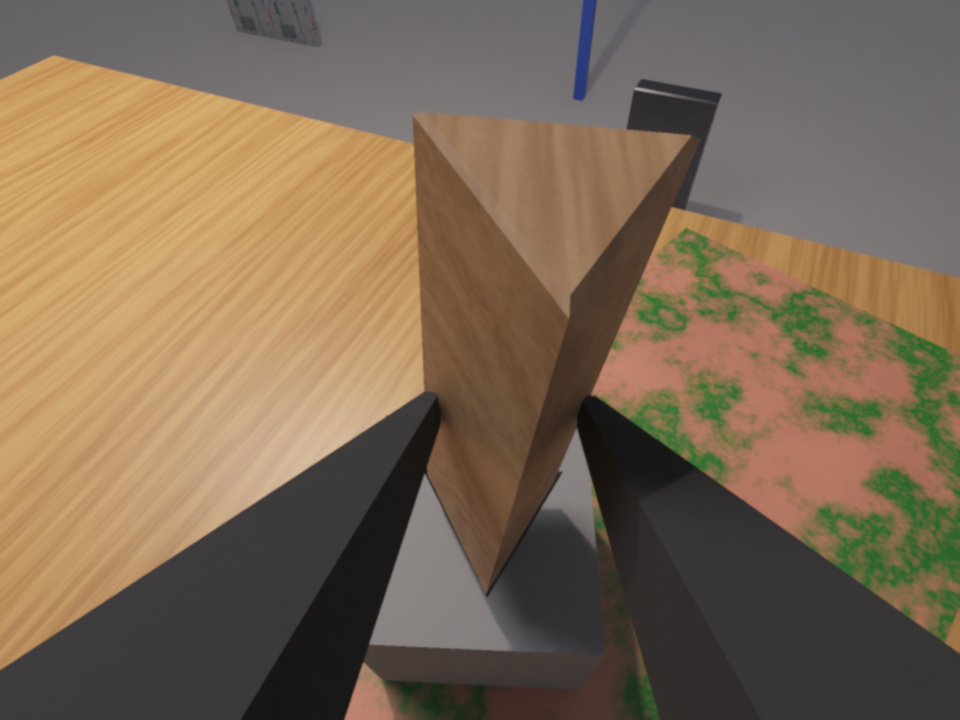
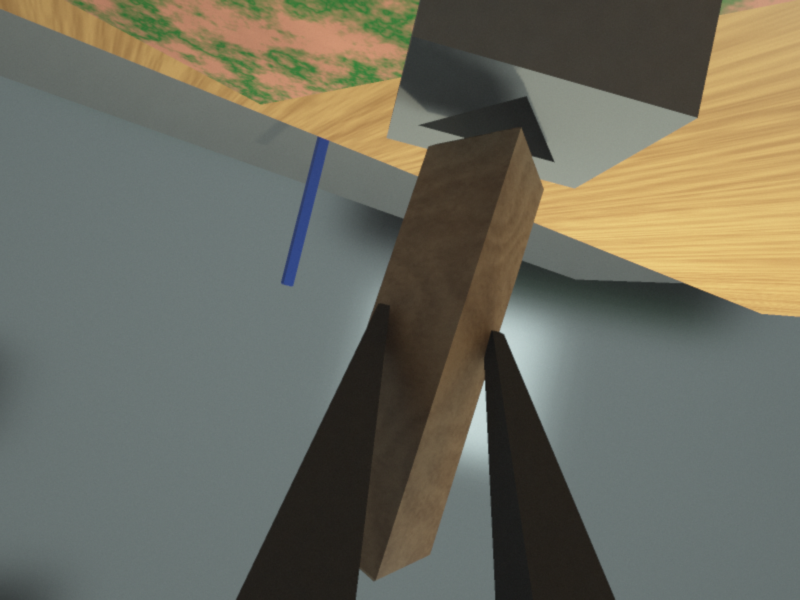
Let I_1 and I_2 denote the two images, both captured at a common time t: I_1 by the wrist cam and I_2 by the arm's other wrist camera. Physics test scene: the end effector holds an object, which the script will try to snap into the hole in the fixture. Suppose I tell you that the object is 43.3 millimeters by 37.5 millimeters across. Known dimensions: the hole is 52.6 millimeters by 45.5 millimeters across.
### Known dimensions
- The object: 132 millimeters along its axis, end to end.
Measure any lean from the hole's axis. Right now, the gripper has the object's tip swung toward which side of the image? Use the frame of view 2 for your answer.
Right
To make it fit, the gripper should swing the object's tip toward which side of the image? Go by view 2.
Left
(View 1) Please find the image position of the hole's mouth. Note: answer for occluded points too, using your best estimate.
x=490, y=508
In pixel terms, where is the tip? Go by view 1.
x=488, y=515
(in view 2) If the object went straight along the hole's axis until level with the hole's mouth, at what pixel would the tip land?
x=504, y=123
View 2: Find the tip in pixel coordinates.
x=497, y=152
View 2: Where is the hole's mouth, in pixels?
x=498, y=130
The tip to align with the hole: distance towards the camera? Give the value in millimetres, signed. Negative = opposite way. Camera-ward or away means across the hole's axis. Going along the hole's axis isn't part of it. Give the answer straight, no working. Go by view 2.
-7
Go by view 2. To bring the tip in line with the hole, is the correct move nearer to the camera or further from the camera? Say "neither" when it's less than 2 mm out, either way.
further
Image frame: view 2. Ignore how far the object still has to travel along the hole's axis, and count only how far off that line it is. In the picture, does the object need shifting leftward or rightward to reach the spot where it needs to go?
It needs shifting leftward.
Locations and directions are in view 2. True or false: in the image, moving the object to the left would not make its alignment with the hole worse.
True
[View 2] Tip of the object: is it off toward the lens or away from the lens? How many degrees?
Away from the lens, 4°
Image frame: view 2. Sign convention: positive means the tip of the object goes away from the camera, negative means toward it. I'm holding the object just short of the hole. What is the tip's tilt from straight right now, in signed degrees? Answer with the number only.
4
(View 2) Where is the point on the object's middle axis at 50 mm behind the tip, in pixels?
x=451, y=296
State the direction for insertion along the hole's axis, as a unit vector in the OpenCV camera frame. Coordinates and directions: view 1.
[0.03, 0.62, 0.79]
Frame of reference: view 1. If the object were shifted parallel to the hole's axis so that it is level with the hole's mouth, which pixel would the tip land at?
x=489, y=526
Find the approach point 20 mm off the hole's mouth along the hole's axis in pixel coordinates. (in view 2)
x=485, y=186
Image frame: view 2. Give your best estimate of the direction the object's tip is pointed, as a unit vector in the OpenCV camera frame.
[0.32, -0.94, 0.12]
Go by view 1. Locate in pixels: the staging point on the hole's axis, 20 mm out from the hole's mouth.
x=489, y=483
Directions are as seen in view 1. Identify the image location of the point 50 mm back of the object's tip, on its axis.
x=503, y=446
